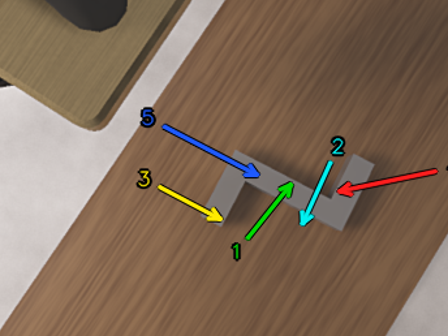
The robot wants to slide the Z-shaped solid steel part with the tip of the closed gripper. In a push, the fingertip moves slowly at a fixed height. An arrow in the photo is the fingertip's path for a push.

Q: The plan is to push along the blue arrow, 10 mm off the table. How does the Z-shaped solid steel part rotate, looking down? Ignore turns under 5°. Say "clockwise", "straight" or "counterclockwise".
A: straight
